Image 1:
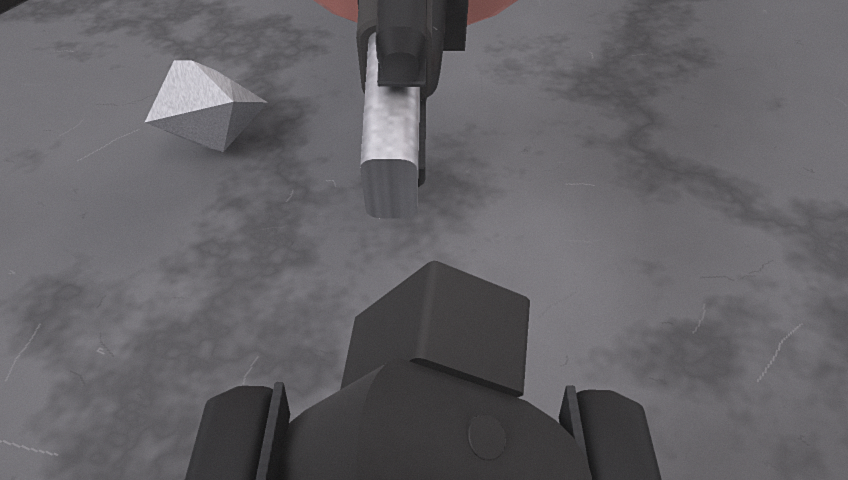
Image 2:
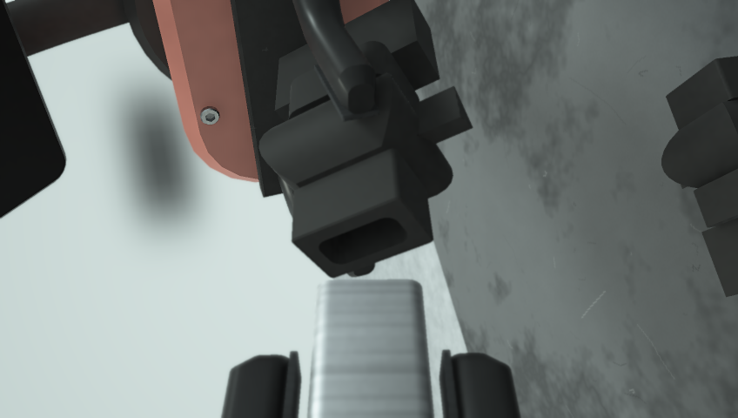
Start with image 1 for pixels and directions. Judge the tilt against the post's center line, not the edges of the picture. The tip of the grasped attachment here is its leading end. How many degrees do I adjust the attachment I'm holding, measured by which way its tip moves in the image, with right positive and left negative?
-7.3°
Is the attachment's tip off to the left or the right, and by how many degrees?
The right, 7.3°
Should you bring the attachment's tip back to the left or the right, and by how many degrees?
The left, 7.3°
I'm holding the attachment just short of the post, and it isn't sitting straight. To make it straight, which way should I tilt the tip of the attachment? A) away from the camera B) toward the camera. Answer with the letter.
B
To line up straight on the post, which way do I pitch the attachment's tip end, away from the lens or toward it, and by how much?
Toward the lens, 2.0°
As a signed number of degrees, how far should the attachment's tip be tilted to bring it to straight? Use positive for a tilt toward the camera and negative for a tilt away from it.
+2.0°
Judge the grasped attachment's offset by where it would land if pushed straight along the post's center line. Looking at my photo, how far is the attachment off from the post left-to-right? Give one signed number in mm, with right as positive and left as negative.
+6.3 mm
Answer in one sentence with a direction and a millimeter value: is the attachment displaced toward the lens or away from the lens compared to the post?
It is displaced 1.2 mm toward the lens.
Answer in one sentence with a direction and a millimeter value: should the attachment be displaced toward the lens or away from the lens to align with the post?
It should be displaced 1.2 mm away from the lens.
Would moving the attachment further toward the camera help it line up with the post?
No
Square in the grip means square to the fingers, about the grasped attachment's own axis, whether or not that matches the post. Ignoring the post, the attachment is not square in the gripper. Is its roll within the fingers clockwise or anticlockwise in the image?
Clockwise
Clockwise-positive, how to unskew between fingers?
-29.2°
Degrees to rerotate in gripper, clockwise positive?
-29.2°
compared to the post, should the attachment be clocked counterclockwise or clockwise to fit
counterclockwise
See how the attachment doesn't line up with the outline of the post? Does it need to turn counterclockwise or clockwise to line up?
counterclockwise
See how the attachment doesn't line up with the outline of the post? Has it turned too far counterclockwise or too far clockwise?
clockwise
